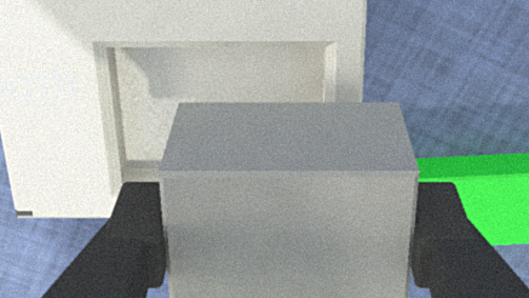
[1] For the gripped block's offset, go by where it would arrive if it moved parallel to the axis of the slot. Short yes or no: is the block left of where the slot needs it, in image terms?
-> No
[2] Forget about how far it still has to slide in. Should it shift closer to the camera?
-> Yes
